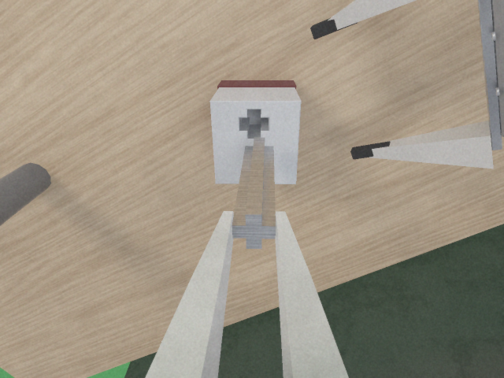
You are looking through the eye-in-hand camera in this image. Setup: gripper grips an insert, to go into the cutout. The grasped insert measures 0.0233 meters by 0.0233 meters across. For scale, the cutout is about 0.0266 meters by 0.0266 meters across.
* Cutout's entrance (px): (254, 124)
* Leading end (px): (259, 150)
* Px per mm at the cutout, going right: 1.1
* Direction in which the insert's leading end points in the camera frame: [0.05, -0.51, 0.86]
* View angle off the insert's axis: 24°
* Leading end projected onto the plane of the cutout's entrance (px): (259, 138)
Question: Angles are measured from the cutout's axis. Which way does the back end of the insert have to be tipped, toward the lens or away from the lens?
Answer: Toward the lens
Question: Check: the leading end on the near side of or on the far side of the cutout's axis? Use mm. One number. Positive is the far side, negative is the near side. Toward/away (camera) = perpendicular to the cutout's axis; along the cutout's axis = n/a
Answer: 13.0
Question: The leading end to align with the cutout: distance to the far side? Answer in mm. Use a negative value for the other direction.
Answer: -13.0
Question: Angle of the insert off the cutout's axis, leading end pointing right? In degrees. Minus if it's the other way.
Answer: 1
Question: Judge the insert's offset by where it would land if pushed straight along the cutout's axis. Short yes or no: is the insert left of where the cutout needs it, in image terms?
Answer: No
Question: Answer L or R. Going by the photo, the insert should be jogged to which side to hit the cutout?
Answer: L
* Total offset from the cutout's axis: 14.3 mm
